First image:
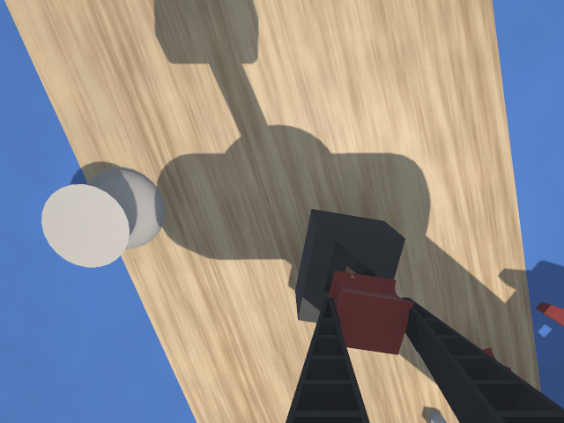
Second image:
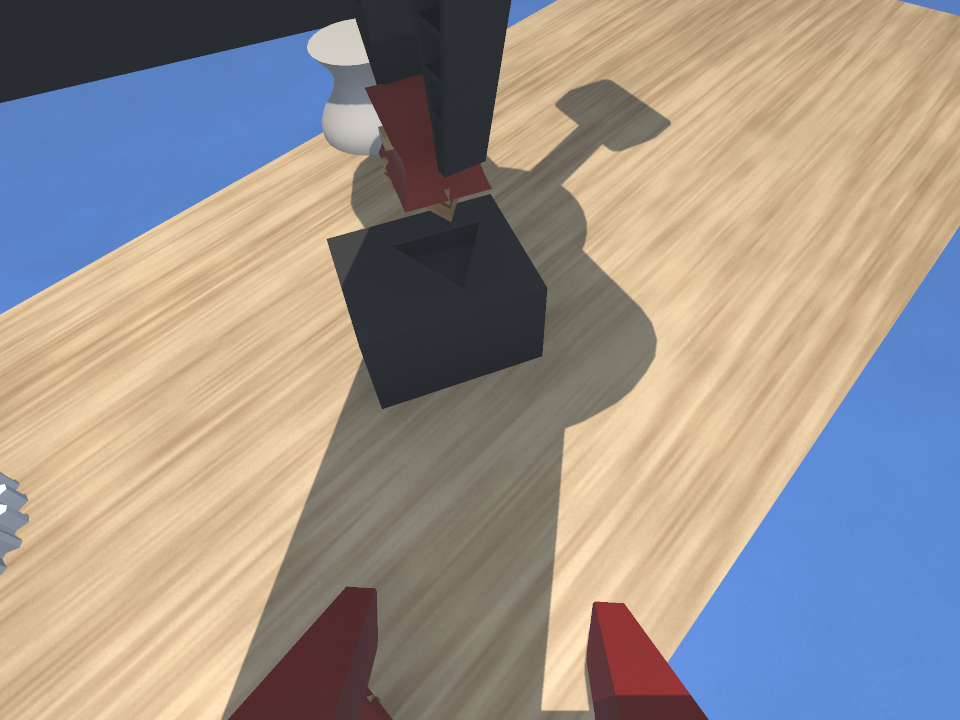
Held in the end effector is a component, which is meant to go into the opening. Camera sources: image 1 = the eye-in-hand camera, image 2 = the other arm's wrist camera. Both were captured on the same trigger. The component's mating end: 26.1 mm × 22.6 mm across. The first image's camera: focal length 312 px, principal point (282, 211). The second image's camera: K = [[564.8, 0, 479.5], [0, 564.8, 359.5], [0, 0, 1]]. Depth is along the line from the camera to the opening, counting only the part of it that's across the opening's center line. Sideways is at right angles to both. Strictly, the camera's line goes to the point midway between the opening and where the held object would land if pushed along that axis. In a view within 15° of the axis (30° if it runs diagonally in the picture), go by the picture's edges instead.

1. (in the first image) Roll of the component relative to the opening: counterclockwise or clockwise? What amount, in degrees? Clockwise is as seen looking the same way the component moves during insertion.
0°
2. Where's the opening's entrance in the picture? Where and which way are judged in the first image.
(345, 270)
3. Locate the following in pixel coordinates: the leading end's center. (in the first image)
(355, 291)
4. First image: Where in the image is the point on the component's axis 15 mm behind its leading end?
(363, 306)
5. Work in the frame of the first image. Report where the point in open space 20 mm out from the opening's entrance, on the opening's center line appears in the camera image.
(353, 286)
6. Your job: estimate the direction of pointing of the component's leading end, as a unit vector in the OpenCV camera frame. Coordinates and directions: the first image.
[0.00, -0.24, 0.97]
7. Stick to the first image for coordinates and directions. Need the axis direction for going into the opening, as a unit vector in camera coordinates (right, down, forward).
[0.00, -0.24, 0.97]
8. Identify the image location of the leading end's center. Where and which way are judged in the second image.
(436, 193)
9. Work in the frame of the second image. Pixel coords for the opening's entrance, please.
(444, 249)
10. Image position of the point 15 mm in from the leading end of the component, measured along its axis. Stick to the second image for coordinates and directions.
(430, 149)
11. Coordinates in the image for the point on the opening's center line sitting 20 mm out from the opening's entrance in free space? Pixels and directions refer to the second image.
(438, 201)
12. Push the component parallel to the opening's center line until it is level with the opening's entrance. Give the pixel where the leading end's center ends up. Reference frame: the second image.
(443, 250)
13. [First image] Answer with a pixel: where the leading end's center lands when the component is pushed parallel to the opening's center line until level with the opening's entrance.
(346, 271)
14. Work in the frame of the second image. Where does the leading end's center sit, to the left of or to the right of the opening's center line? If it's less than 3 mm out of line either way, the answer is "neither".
neither
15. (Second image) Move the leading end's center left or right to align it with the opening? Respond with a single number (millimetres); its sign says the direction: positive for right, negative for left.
+0.3
